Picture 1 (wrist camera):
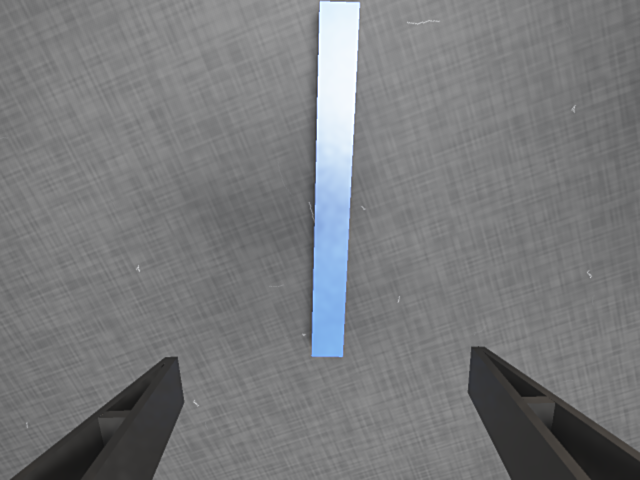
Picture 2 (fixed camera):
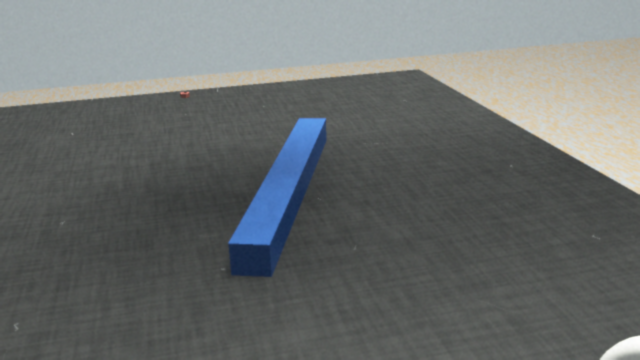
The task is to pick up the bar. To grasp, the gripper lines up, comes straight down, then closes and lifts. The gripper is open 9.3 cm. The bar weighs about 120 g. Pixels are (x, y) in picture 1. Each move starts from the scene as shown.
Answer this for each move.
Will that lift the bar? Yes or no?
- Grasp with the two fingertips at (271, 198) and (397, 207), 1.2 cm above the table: Yes
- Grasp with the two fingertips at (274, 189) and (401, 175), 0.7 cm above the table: Yes
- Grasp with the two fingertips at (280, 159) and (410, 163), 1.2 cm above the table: Yes
